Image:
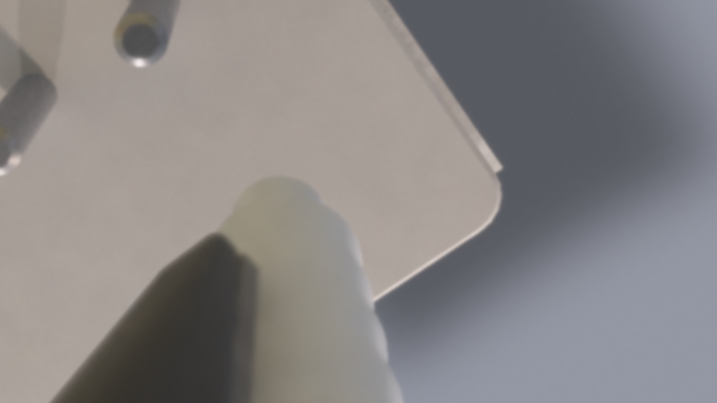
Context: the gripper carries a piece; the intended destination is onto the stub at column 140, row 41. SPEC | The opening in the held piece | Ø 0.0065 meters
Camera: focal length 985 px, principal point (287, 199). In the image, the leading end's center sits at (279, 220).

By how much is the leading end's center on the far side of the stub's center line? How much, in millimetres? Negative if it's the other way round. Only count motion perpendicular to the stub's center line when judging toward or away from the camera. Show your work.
Leading end at (279, 220), stub at (140, 41)
Gap along the axis ≈ 1.3 mm
Pushed straight on, it lands at (278, 216)
Its miss has a component of 161.1 px further from the camera
Scale that way ≈ 8.26 px/mm
Offset = 161.1 / 8.26 = 19.5 mm
=> +19.5
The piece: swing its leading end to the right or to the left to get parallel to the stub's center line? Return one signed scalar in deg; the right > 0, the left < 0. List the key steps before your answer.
Leading end at (279, 220)
30 mm back along its center line: (291, 346)
If it were straight, that would be at (291, 346)
The difference has a component of 0.0 px to the left
At about 11.0 px/mm, that's 0.0 / 11.0 = 0.0 mm
Its rear end leans asin(0.0 / 30) = 0° that way
=> 0
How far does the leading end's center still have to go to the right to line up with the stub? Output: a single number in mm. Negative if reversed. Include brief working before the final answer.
Leading end at (279, 220), stub at (140, 41)
Gap along the axis ≈ 1.3 mm
Pushed straight on, it lands at (278, 216)
Its miss has a component of 153.0 px to the right
Scale that way ≈ 8.66 px/mm
Offset = 153.0 / 8.66 = 17.7 mm
=> -17.7
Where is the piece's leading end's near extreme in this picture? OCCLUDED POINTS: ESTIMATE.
(284, 175)
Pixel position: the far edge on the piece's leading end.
(274, 263)
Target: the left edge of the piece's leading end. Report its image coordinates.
(231, 216)
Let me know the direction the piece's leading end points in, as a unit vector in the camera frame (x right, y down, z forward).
[-0.05, -0.36, 0.93]
